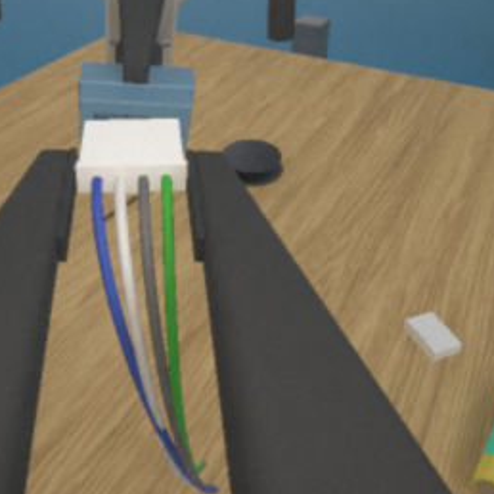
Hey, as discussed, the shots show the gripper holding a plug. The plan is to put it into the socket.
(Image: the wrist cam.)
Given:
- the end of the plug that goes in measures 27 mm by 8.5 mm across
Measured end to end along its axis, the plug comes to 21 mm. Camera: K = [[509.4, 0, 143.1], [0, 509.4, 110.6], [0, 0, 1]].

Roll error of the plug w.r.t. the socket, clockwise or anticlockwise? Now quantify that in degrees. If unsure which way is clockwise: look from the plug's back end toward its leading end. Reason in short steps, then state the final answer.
Across its leading end, its midline runs from (86, 131) to (177, 129)
Matched to the socket, that would run from (86, 129) to (177, 132)
So it's rolled about 4° anticlockwise
=> anticlockwise, 4°
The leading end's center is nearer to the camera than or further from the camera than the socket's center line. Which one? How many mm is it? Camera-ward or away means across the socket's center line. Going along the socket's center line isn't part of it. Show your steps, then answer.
Leading end at (132, 130), socket at (134, 126)
Gap along the axis ≈ 20.9 mm
Pushed straight in, it lands at (135, 92)
Its miss has a component of 33.3 px nearer to the camera
Scale that way ≈ 2.45 px/mm
Offset = 33.3 / 2.45 = 13.6 mm
=> nearer, 13.6 mm
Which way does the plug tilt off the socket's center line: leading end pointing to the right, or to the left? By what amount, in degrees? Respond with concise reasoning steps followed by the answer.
Leading end at (132, 130)
20 mm back along its center line: (131, 176)
If it were straight, that would be at (128, 176)
The difference has a component of 2.9 px to the right
At about 3.8 px/mm, that's 2.9 / 3.8 = 0.8 mm
Its back end leans asin(0.8 / 20) = 2° that way, so its leading end points to the left
=> left, 2°
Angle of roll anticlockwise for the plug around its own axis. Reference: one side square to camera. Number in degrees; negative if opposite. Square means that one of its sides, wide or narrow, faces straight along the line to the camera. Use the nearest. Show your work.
Across its leading end, its midline runs from (86, 131) to (177, 129)
Square to the camera, that would run from (86, 130) to (177, 131)
So it's rolled about 2° anticlockwise
=> 2
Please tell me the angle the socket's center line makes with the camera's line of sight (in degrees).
36°
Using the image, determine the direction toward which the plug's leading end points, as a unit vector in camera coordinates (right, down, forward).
[-0.01, -0.57, 0.82]
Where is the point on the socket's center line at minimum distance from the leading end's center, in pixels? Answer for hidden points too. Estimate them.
(131, 165)
